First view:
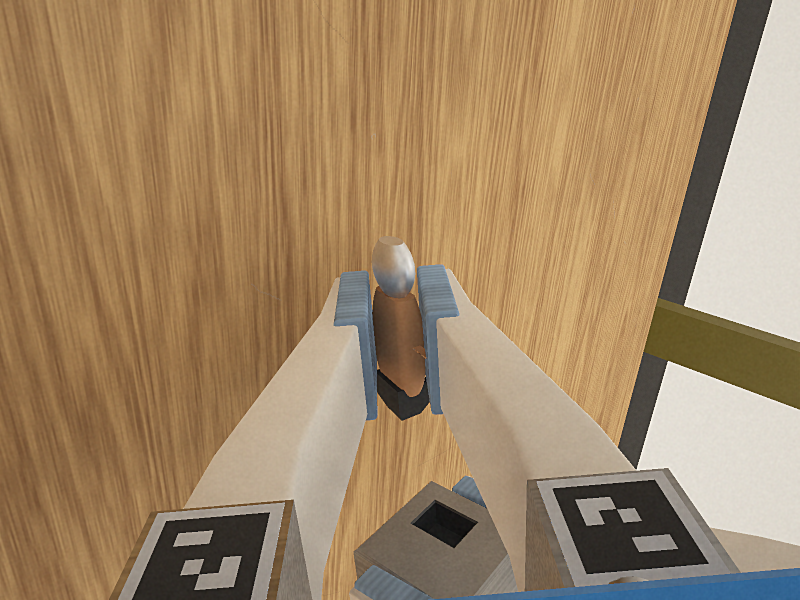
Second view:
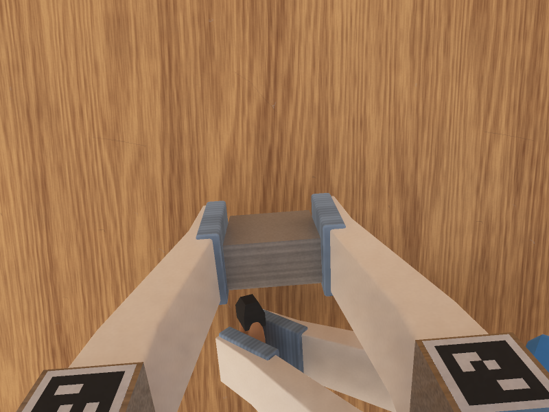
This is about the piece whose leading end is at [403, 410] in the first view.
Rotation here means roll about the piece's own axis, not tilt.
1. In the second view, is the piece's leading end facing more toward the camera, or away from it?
toward
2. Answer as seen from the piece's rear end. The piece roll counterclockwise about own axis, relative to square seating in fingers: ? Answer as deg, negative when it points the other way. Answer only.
28
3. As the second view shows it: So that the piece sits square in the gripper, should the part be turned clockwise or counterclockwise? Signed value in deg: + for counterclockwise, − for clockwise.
28
